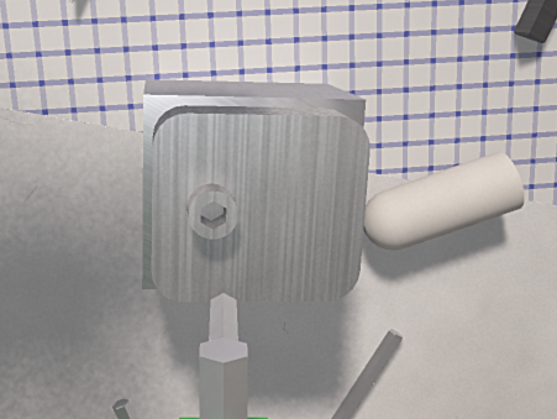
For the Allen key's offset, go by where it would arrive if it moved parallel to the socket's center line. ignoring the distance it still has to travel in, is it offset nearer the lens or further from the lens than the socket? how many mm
further from the lens, 13 mm

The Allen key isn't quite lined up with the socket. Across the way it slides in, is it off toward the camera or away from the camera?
away

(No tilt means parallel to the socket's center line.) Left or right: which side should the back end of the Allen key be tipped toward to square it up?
Right

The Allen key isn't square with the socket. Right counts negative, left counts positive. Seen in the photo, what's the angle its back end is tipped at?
5°

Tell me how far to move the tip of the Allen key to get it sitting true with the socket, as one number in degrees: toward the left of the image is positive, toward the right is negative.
5°
